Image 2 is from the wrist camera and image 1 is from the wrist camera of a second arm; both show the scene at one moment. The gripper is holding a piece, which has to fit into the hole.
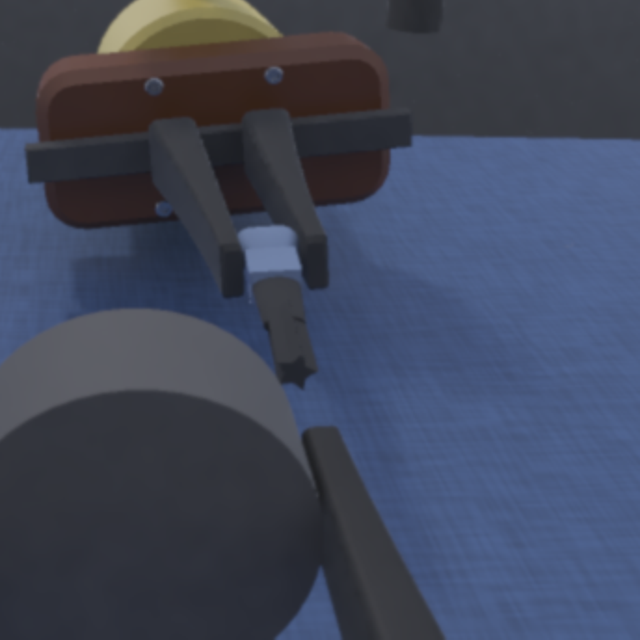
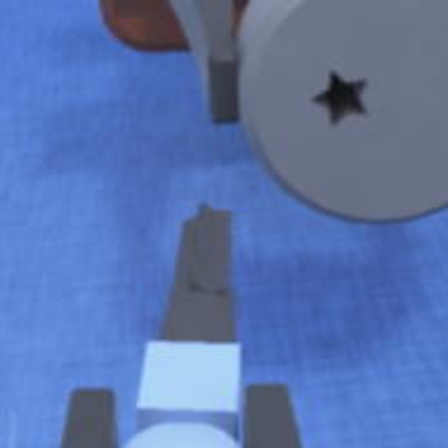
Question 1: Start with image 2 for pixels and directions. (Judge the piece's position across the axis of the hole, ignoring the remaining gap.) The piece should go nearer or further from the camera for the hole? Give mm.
Nearer, 4.8 mm.

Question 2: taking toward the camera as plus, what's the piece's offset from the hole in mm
-4.8 mm

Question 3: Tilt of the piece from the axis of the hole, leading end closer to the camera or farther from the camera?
Closer

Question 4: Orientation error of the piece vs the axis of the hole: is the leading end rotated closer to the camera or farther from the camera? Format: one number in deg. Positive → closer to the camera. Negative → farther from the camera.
3
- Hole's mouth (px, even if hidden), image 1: (180, 439)
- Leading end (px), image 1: (295, 372)
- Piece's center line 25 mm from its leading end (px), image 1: (279, 299)
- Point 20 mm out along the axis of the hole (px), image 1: (169, 353)
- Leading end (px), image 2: (209, 222)
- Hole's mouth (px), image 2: (342, 99)
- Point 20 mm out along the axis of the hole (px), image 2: (359, 154)
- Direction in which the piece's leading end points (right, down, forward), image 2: [0.06, -0.32, 0.95]
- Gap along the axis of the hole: 23.3 mm
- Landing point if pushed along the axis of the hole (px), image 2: (208, 149)
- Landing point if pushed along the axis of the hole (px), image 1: (329, 474)

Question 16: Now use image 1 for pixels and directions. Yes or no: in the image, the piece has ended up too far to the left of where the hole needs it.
No

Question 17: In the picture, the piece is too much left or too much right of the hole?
Too much right
